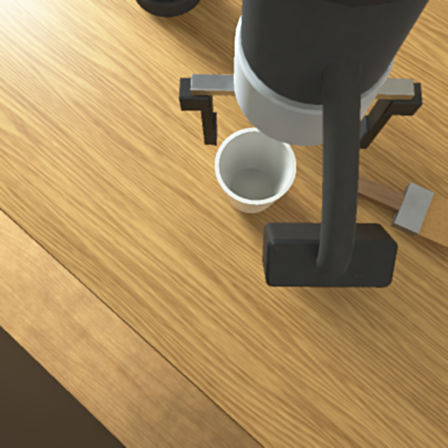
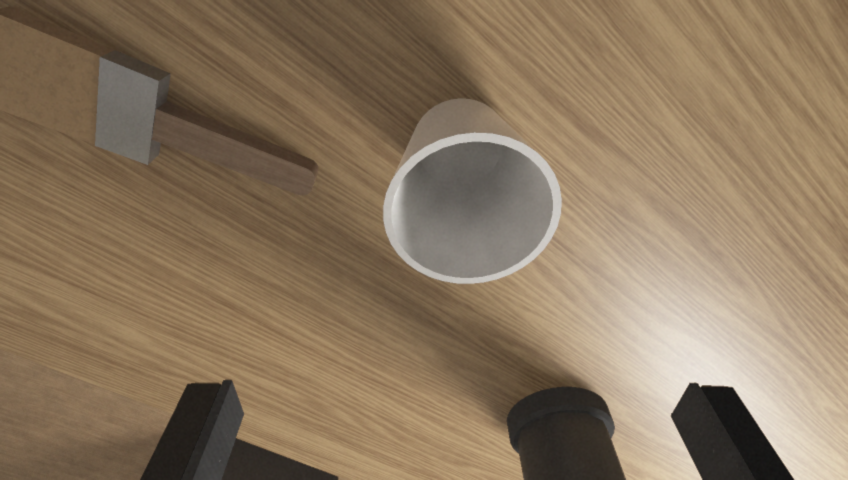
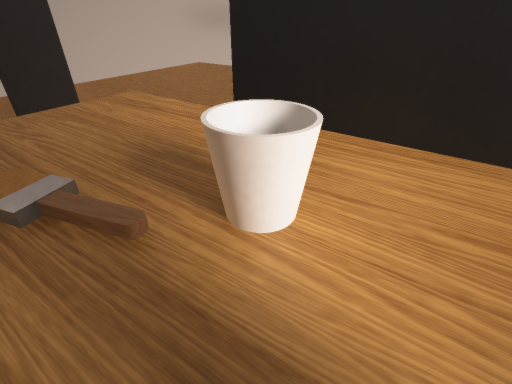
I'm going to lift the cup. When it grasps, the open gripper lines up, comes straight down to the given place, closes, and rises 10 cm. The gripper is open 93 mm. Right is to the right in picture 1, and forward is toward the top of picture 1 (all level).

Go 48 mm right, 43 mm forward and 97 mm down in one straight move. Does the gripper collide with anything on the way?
No.
